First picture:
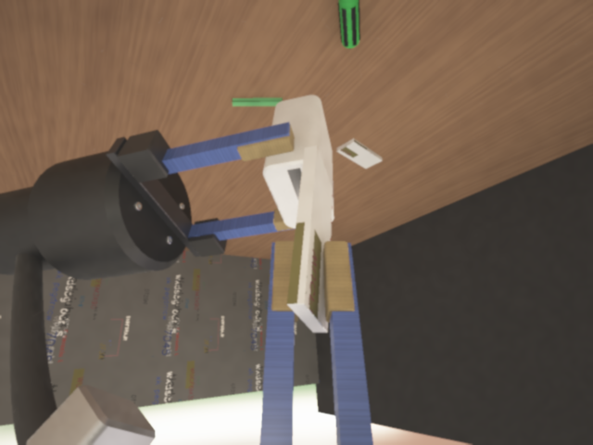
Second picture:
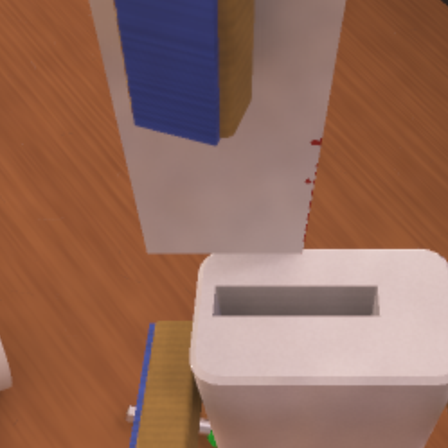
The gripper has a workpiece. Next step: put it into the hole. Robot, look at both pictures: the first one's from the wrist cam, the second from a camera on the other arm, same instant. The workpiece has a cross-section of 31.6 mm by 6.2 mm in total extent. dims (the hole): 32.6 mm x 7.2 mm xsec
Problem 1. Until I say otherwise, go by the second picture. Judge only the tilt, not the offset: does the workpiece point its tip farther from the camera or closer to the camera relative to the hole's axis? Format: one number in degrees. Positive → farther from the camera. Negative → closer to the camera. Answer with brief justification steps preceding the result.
If it were straight, the workpiece would be seen about 38° from end-on
It's seen about 34° from end-on
Its tail end leans 38 - 34 = 4° closer to the camera, so its tip points farther from the camera
Final answer: 4
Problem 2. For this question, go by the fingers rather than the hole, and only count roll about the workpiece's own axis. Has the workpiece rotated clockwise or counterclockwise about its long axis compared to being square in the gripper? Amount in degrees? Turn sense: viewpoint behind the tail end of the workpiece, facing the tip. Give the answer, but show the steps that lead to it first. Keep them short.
Across its tip, its midline runs from (148, 241) to (301, 241)
Square in the fingers, that would run from (154, 221) to (298, 261)
So it's rolled about 19° counterclockwise
Final answer: 19 degrees counterclockwise
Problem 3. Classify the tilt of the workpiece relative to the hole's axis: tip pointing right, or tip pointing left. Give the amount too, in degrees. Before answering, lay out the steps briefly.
Tip at (225, 241)
20 mm back along its center line: (224, 179)
If it were straight, that would be at (215, 174)
The difference has a component of 8.8 px right
At about 5.58 px/mm, that's 8.8 / 5.58 = 1.6 mm
Its tail end leans asin(1.6 / 20) = 5° that way, so its tip points left
Final answer: 5 degrees left
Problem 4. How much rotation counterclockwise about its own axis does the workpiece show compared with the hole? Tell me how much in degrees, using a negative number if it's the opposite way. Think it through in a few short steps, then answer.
Across its tip, its midline runs from (148, 241) to (301, 241)
Matched to the hole, that would run from (148, 237) to (301, 245)
So it's rolled about 3° counterclockwise
Final answer: 3
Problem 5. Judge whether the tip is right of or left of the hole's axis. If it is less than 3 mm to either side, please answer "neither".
Left
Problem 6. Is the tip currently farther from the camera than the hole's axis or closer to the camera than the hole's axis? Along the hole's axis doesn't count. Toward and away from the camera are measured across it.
Farther
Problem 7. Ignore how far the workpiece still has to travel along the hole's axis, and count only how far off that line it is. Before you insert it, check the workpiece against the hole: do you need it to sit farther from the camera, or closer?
Closer
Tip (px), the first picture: (319, 169)
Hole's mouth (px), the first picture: (301, 190)
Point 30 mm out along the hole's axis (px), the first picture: (298, 233)
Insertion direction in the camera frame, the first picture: [0.06, -0.75, 0.66]
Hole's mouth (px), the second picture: (296, 300)
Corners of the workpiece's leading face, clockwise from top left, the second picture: (149, 228), (300, 229), (302, 253), (147, 253)
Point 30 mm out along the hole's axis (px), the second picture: (295, 200)
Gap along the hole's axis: 1.7 mm
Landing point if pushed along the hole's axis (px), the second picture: (226, 246)
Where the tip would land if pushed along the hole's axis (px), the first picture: (319, 167)
